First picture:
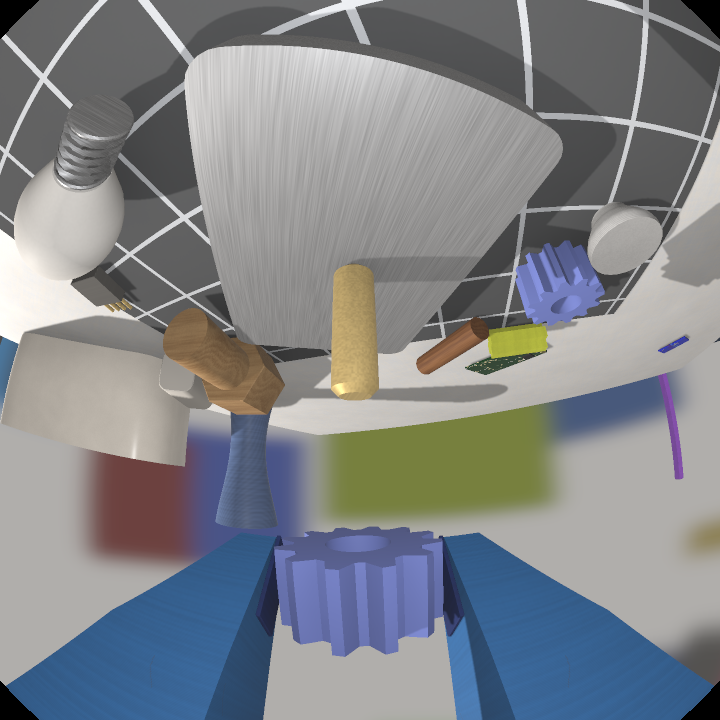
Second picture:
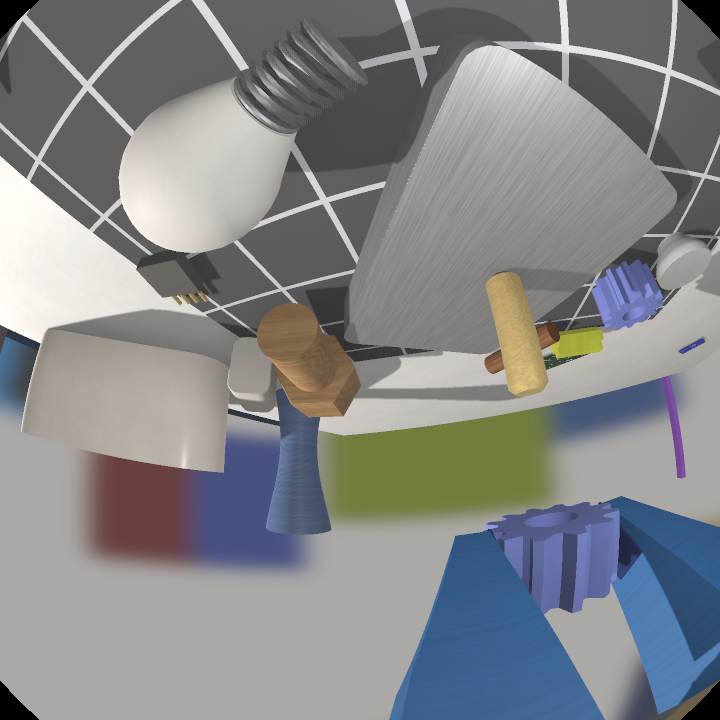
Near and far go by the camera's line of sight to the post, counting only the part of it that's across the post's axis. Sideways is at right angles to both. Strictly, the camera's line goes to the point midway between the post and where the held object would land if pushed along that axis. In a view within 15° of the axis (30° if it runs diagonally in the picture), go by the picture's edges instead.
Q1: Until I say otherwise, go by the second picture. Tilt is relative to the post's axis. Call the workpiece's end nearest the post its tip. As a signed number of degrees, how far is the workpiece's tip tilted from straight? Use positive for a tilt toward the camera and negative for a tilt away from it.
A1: +2.7°
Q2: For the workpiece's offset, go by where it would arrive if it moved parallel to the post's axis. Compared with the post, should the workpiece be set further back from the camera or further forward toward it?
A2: Further back
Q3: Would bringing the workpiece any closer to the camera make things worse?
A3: Yes
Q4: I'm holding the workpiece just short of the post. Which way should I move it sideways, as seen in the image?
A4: Left.
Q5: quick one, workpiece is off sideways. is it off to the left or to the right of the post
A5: to the right
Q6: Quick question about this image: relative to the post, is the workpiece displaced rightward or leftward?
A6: It's displaced rightward.
